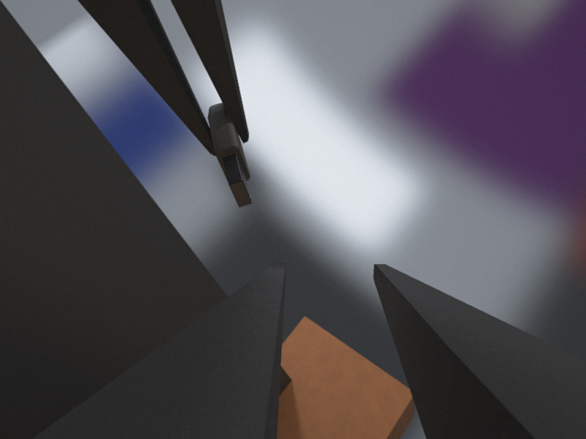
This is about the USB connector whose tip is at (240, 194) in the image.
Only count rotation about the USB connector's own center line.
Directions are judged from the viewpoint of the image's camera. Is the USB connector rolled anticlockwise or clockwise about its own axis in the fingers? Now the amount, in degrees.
Clockwise, 10°
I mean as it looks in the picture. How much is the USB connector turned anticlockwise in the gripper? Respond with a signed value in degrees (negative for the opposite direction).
-10
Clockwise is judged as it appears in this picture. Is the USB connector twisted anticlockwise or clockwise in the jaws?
Clockwise
